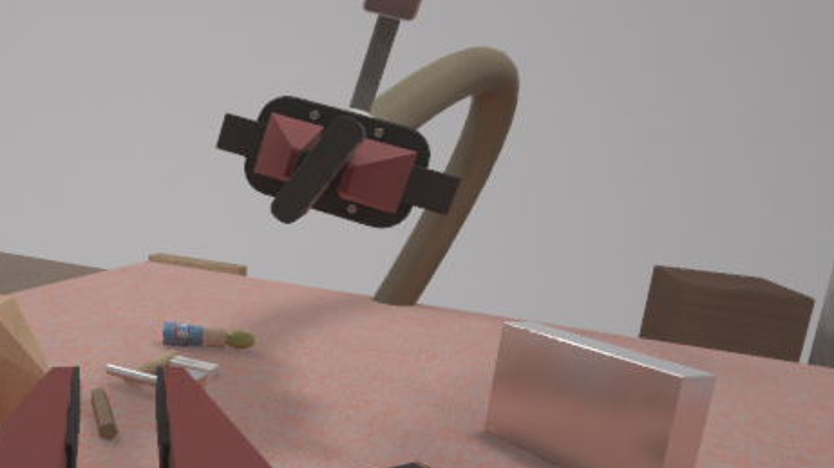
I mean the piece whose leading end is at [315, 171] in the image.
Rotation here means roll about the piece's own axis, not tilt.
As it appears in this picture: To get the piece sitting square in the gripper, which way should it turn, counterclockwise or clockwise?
counterclockwise
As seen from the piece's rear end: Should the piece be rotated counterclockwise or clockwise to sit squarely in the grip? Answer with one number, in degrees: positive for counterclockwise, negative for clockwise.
-20
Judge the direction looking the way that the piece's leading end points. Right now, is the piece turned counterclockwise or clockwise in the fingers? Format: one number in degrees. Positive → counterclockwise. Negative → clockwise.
20
